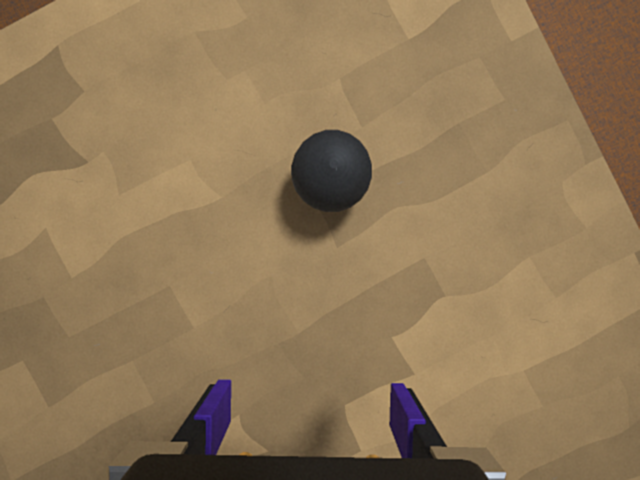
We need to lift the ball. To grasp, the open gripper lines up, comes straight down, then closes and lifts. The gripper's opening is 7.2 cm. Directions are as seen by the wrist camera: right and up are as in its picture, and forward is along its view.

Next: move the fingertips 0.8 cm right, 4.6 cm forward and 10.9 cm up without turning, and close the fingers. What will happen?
It's held firmly, and lifts cleanly.
